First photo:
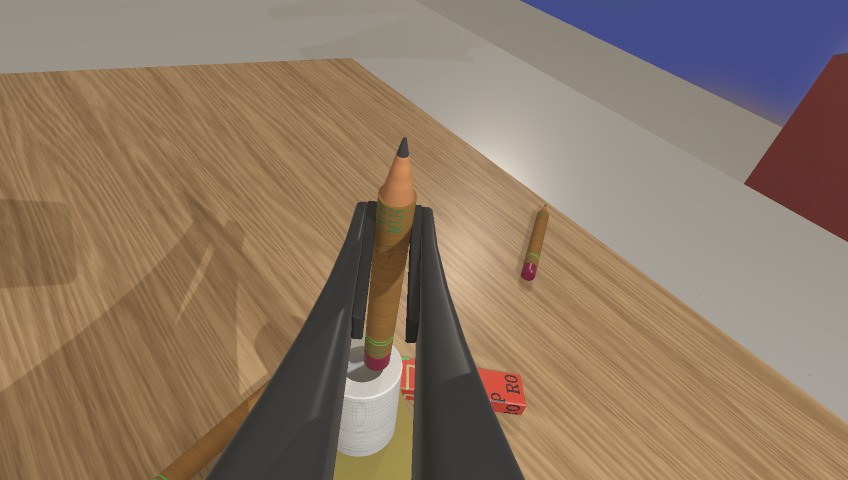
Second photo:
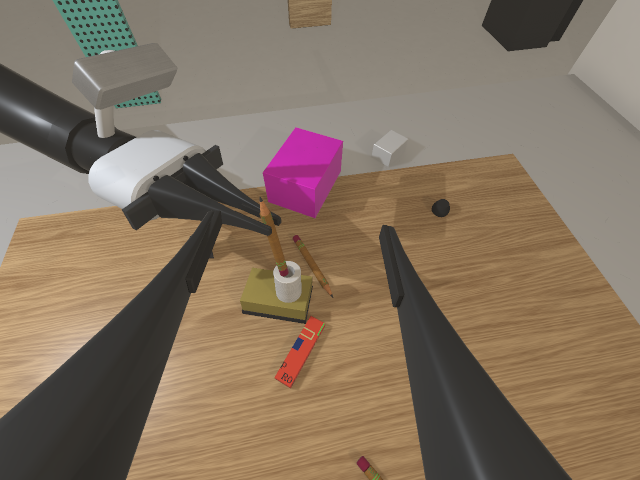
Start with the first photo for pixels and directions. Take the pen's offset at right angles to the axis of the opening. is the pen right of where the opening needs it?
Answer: yes
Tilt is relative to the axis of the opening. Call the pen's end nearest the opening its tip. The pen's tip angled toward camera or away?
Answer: away
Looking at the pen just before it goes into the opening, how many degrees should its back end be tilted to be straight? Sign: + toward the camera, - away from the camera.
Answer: -9°
